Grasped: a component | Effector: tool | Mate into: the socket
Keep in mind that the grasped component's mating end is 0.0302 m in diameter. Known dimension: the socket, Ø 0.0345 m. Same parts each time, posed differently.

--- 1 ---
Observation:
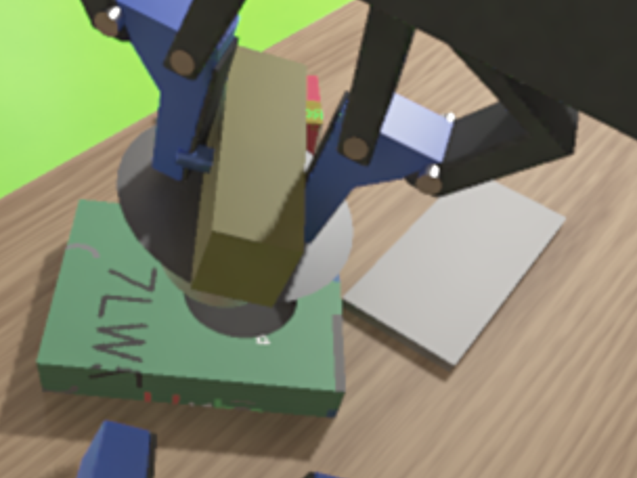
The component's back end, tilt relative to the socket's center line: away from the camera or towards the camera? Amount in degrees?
5° towards
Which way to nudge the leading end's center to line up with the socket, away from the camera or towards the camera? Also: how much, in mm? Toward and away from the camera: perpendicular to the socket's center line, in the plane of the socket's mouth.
19 mm away
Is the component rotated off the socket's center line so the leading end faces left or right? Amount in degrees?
11° left
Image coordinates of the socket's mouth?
[241, 294]
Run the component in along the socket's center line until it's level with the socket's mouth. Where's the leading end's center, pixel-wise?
[208, 338]
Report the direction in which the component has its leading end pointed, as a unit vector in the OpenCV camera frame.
[-0.27, 0.47, 0.84]
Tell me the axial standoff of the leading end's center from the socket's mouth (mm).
31

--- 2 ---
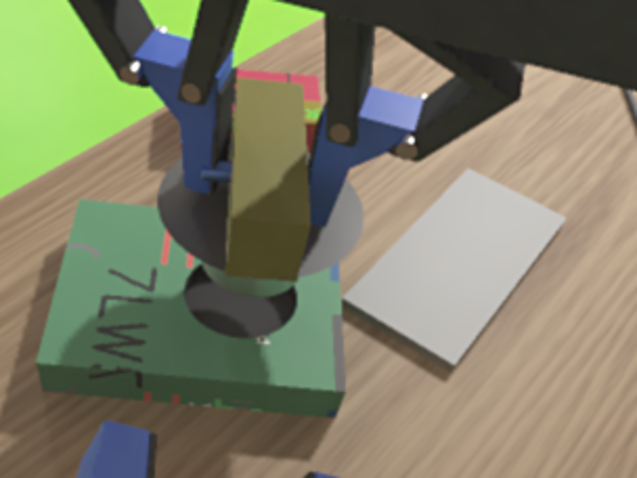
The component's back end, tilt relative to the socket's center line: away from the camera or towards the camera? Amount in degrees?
0°
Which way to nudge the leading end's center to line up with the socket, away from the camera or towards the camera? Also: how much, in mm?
3 mm towards
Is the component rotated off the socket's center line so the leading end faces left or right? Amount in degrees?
0°
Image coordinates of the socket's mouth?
[241, 294]
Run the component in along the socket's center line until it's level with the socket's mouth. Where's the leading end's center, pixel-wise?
[248, 287]
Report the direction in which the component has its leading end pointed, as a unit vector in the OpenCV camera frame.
[-0.09, 0.57, 0.81]
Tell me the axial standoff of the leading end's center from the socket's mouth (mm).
11

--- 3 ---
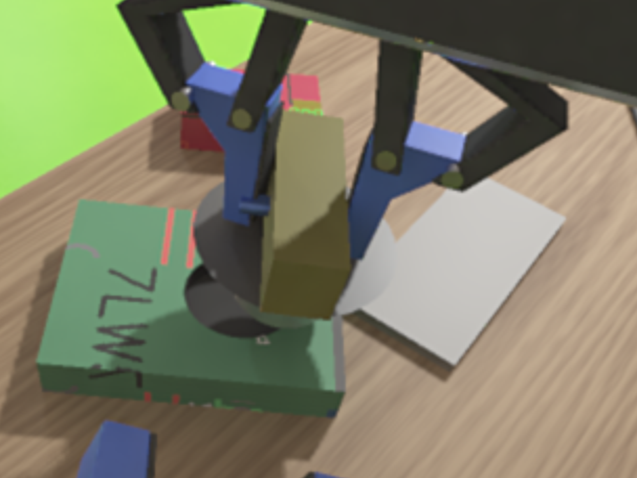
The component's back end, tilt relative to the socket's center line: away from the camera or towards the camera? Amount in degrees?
1° towards
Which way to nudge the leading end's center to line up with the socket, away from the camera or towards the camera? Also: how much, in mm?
2 mm away
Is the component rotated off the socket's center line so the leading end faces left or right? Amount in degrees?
2° left
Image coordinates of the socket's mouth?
[241, 294]
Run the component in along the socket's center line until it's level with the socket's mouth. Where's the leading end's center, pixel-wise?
[278, 304]
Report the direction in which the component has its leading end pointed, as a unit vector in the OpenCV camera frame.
[-0.12, 0.55, 0.83]
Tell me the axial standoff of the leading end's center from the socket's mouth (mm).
7

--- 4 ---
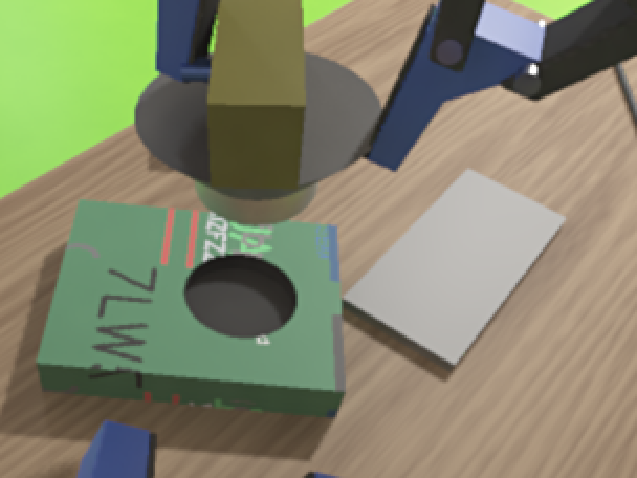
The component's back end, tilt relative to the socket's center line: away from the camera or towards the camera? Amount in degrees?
1° away
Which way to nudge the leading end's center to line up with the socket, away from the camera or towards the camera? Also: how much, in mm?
5 mm away
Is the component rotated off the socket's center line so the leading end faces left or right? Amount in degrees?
6° right
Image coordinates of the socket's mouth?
[241, 294]
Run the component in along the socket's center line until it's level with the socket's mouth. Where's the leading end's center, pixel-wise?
[238, 306]
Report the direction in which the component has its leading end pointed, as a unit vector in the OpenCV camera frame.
[0.01, 0.59, 0.80]
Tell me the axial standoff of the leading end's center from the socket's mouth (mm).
44

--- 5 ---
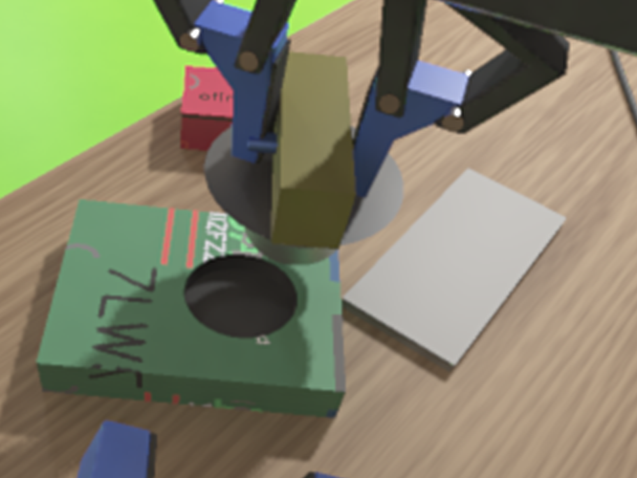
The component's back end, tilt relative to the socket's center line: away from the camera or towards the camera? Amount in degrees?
2° towards
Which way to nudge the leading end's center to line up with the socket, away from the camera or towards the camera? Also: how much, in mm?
18 mm towards
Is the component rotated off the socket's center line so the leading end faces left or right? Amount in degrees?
0°
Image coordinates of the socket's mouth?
[241, 294]
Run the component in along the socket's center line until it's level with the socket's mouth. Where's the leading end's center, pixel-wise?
[286, 260]
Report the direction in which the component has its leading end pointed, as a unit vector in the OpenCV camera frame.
[-0.07, 0.55, 0.83]
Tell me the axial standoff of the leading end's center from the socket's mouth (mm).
12
